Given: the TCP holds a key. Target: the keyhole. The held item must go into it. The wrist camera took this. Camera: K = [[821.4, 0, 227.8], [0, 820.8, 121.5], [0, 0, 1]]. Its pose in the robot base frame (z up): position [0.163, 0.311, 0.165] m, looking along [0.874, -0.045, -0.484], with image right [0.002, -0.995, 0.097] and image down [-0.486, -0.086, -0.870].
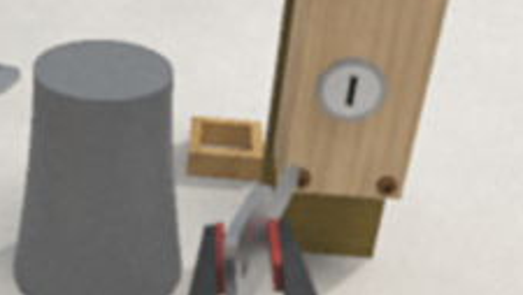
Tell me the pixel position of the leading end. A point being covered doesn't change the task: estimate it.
(295, 167)
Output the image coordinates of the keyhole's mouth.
(351, 91)
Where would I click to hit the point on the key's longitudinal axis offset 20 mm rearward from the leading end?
(269, 213)
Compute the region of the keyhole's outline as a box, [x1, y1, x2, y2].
[344, 75, 358, 106]
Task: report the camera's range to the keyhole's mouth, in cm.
21.4 cm
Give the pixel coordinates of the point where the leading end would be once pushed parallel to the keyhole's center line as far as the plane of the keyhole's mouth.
(294, 157)
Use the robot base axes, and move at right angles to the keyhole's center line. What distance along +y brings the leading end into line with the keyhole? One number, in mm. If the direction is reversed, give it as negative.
-12.0
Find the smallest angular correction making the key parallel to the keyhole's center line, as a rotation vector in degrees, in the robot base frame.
[0, 6, 22]
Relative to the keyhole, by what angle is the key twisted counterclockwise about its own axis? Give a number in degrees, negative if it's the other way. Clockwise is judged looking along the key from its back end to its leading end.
8.4
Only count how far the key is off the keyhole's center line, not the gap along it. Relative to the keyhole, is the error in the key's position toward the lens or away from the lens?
Away from the lens
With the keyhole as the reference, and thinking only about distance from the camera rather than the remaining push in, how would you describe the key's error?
Further from the camera than the target
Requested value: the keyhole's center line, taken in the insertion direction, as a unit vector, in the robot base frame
[1.00, 0.00, 0.00]
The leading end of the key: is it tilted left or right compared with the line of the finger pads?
right
